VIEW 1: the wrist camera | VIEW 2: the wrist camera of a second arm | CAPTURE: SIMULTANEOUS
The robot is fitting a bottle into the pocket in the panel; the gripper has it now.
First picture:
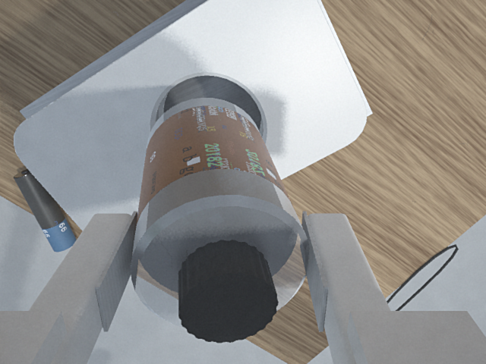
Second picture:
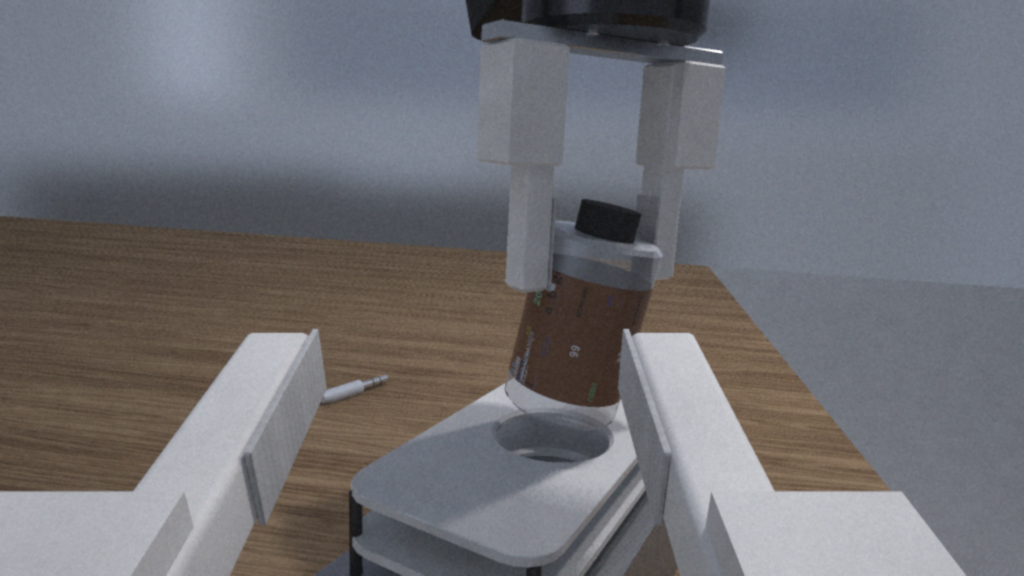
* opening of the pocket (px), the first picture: (208, 131)
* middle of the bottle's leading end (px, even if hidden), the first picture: (205, 151)
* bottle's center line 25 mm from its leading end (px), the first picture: (209, 180)
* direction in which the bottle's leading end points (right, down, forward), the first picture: [-0.15, -0.51, 0.85]
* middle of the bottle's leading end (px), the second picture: (558, 404)
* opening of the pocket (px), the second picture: (552, 432)
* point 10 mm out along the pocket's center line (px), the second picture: (553, 411)
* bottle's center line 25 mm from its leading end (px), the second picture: (572, 351)
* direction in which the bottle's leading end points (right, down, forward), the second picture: [-0.22, 0.95, 0.23]
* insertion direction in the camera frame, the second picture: [-0.05, 0.97, 0.22]
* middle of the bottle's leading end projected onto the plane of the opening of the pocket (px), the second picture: (556, 436)
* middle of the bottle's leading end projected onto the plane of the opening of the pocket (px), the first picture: (208, 139)
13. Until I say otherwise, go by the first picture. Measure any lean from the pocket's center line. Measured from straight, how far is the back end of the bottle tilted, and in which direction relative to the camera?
4°, away from the camera
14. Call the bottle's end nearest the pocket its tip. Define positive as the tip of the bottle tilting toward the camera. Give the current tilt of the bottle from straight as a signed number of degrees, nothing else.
4
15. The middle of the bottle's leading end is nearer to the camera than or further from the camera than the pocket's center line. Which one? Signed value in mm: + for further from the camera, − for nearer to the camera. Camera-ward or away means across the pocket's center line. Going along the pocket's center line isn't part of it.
3.8
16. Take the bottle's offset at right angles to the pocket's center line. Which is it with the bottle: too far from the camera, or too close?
Too far from the camera, 3.8 mm.
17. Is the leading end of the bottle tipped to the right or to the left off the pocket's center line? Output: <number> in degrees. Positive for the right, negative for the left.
-10
